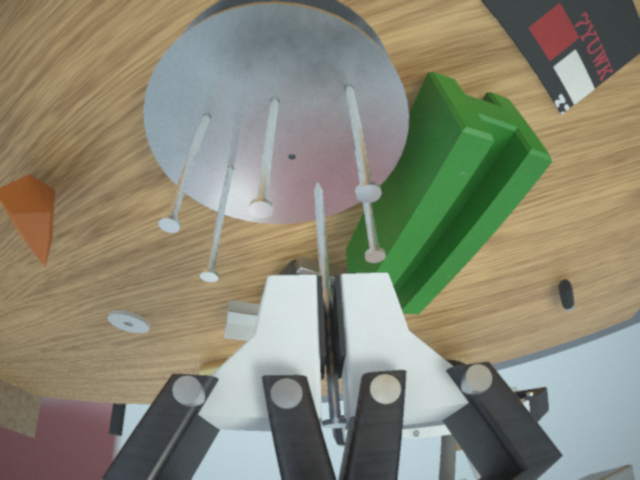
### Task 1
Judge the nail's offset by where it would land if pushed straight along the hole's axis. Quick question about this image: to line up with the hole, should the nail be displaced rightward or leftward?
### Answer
It should be displaced leftward.
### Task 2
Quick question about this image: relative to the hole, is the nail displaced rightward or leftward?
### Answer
It's displaced rightward.
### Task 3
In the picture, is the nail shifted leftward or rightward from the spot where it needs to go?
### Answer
It's shifted rightward.
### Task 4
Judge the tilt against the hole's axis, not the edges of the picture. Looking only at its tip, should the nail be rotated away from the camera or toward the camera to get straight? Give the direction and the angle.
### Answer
Toward the camera, 2°
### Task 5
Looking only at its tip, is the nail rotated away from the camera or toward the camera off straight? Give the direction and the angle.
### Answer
Away from the camera, 2°
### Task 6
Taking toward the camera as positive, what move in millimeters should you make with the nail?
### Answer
-3.6 mm
